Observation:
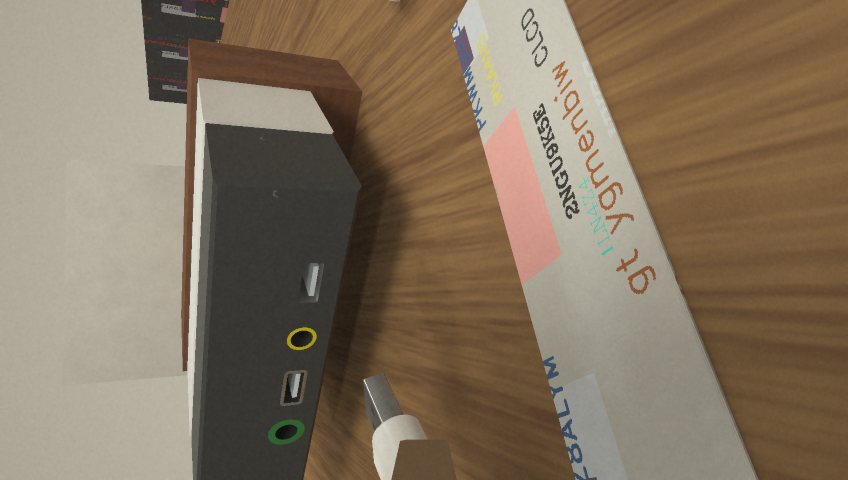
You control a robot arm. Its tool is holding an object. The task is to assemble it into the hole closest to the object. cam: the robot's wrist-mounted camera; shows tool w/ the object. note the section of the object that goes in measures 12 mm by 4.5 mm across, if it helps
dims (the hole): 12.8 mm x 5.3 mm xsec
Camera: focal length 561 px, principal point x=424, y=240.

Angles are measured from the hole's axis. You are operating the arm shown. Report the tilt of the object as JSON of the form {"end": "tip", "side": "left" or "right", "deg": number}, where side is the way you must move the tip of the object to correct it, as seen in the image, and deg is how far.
{"end": "tip", "side": "right", "deg": 2}
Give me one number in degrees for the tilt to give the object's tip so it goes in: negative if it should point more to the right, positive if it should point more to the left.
-2°
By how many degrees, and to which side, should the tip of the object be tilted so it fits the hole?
2° to the right
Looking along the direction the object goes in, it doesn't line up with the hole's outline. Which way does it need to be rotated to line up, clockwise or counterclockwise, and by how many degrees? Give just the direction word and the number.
clockwise 15
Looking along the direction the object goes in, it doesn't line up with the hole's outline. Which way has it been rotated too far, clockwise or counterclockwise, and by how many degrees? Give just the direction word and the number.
counterclockwise 15
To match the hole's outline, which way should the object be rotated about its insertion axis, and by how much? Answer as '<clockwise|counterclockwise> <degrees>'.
clockwise 15
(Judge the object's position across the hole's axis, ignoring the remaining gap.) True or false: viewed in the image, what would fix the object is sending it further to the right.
False
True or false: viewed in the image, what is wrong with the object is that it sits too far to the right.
True
